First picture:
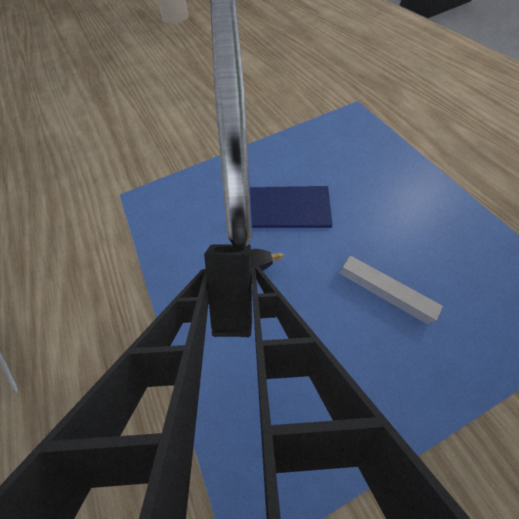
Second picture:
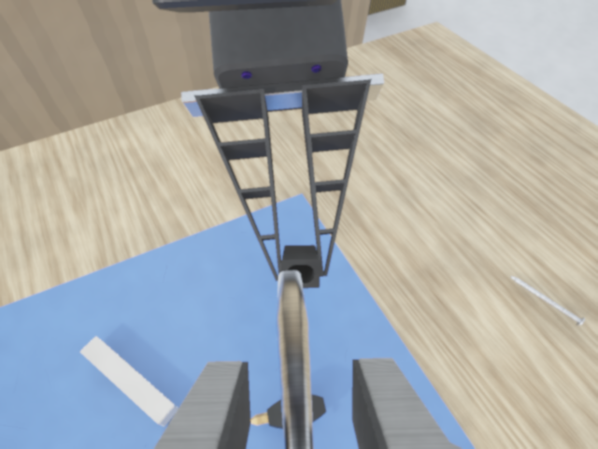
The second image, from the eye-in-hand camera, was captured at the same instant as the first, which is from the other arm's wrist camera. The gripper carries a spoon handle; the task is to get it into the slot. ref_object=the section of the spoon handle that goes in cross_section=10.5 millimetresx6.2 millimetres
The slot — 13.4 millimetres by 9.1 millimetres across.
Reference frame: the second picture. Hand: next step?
Swing the spoon handle's back end 2° left, pivoting on its leading end. Twist it 2° clockwise, as seen from its back end. Move the spoon handle 5.3 mm right. Then guide it straight in.
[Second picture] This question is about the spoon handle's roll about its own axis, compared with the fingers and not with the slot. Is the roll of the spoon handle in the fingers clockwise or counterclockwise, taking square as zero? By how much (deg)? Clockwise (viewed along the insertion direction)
Counterclockwise, 2°
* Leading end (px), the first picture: x=240, y=245
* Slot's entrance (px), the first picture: x=228, y=249
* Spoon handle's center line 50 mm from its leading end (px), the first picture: x=230, y=109
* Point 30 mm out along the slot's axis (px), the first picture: x=224, y=174
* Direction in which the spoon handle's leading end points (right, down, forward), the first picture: [0.05, 0.94, 0.33]
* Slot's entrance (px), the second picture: x=300, y=274
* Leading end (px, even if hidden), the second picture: x=289, y=274
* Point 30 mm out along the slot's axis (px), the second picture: x=301, y=293
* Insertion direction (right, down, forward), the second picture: [-0.01, -0.15, 0.99]
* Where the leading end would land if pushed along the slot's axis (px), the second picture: x=289, y=273
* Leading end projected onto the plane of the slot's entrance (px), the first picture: x=240, y=249
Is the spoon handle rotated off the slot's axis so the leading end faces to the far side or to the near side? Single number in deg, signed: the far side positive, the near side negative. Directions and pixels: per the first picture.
-1
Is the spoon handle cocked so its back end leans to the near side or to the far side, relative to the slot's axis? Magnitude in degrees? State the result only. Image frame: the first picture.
Far side, 1°
